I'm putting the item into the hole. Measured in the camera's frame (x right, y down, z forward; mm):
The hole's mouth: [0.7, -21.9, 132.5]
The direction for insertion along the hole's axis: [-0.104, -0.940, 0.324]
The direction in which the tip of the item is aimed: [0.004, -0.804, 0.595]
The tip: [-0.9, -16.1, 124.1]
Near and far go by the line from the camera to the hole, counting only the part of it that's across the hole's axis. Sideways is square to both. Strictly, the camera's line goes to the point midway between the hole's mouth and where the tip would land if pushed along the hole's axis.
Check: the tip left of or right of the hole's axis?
Left
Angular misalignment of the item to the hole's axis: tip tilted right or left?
Right
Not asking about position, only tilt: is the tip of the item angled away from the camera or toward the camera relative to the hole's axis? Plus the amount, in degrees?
Away, 18 degrees
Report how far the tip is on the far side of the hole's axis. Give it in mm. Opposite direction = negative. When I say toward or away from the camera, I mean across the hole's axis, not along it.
-6.2
